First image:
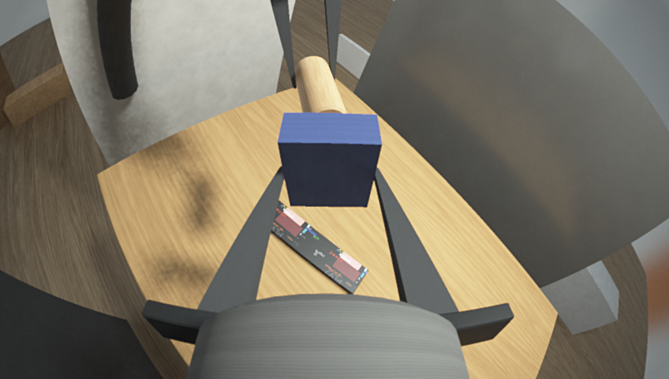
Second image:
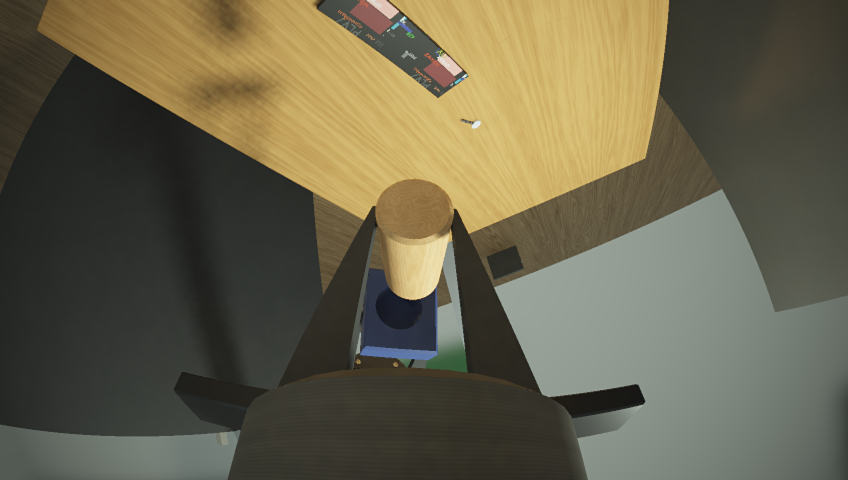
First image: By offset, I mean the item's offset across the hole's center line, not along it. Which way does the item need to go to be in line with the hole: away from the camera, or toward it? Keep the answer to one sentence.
It needs to go toward the camera.
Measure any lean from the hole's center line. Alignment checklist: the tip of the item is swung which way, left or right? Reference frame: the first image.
right
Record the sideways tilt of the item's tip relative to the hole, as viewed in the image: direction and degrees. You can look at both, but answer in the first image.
Right, 13°
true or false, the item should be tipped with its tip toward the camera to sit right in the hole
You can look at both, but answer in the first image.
true
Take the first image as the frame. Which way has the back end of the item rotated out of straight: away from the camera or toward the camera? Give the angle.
Toward the camera, 3°
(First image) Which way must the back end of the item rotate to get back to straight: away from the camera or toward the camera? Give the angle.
Away from the camera, 3°
